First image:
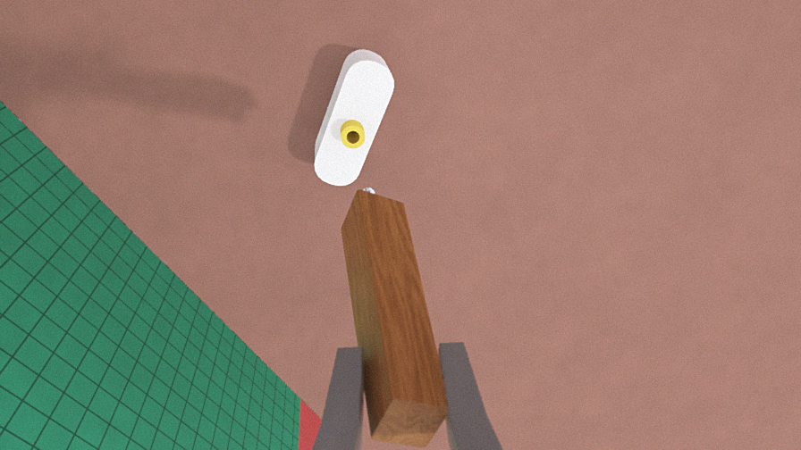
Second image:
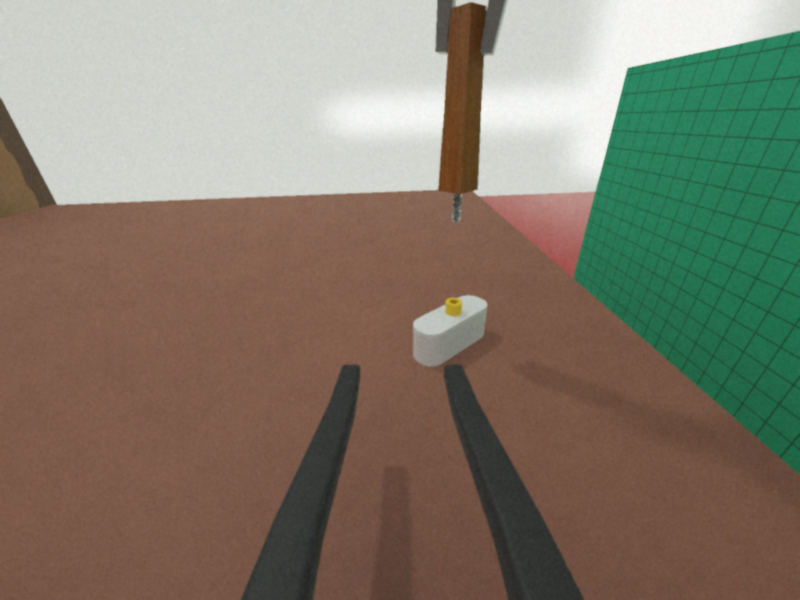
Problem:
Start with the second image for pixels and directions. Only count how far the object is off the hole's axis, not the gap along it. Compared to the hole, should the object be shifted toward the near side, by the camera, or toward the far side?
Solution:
Toward the near side, 2.6 mm.
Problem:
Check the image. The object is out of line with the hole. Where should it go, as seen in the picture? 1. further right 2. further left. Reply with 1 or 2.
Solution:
1
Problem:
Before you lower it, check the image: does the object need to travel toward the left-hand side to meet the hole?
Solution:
No
